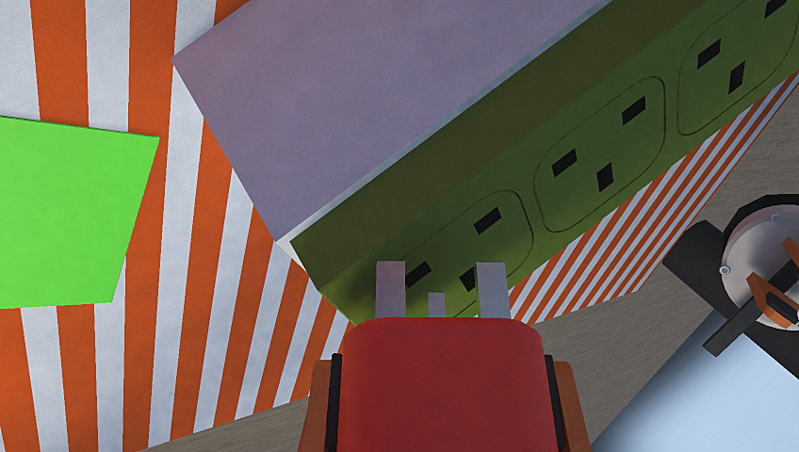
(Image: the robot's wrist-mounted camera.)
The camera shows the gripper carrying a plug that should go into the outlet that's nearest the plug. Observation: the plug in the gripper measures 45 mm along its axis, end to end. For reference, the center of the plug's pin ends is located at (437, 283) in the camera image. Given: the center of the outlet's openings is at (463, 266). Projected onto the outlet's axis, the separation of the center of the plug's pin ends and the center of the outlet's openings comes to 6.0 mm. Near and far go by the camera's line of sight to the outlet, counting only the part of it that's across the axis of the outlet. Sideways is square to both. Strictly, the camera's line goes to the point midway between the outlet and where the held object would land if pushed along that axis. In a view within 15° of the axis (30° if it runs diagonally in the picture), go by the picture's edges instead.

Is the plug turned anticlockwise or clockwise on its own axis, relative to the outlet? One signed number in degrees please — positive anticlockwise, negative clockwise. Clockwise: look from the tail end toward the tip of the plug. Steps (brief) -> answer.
Across its tip, its midline runs from (377, 283) to (496, 284)
Matched to the outlet, that would run from (382, 293) to (495, 273)
So it's rolled about 22° clockwise
So: -22
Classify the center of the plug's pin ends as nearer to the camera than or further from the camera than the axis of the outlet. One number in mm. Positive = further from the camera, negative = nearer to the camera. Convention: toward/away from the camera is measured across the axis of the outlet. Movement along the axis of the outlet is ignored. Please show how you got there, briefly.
Tip at (437, 283), outlet at (463, 266)
Gap along the axis ≈ 6.0 mm
Pushed straight in, it lands at (424, 267)
Its miss has a component of 23.2 px nearer to the camera
Scale that way ≈ 2.23 px/mm
Offset = 23.2 / 2.23 = 10.4 mm
So: -10.4
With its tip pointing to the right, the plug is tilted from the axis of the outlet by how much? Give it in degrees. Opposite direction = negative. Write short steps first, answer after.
Tip at (437, 283)
30 mm back along its center line: (442, 411)
If it were straight, that would be at (513, 381)
The difference has a component of 75.6 px to the left
At about 4.83 px/mm, that's 75.6 / 4.83 = 15.7 mm
Its tail end leans asin(15.7 / 30) = 32° that way, so its tip points to the right
So: 32
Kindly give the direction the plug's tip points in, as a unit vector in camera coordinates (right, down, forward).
[0.00, -0.83, 0.55]
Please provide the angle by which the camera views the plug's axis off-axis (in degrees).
63°
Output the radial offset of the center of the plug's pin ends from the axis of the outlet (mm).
13.0 mm
